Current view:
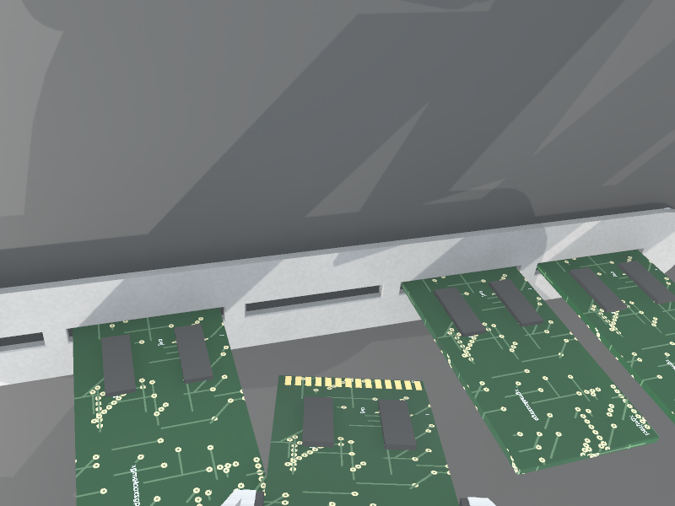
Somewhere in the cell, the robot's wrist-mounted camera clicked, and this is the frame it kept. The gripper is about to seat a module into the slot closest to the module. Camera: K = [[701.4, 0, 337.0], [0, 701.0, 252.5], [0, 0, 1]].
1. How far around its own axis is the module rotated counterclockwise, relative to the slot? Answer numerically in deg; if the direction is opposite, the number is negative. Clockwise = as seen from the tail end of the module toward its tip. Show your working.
Across its tip, its midline runs from (278, 378) to (422, 384)
Matched to the slot, that would run from (278, 380) to (422, 382)
So it's rolled about 2° clockwise
Answer: -2
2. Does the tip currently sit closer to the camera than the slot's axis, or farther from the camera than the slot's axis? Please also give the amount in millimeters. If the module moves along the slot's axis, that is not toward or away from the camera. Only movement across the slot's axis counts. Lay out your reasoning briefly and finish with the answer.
Tip at (351, 381), slot at (316, 300)
Gap along the axis ≈ 20.0 mm
Pushed straight in, it lands at (322, 318)
Its miss has a component of 18.5 px farther from the camera
Scale that way ≈ 3.26 px/mm
Offset = 18.5 / 3.26 = 5.7 mm
Answer: farther, 5.7 mm
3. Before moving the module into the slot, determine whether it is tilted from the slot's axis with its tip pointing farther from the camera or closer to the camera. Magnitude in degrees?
farther, 23°
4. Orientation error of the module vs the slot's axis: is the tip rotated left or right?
right
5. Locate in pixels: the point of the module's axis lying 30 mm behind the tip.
(358, 470)
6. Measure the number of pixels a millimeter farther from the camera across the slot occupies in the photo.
3.3
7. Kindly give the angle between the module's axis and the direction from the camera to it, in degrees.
28°
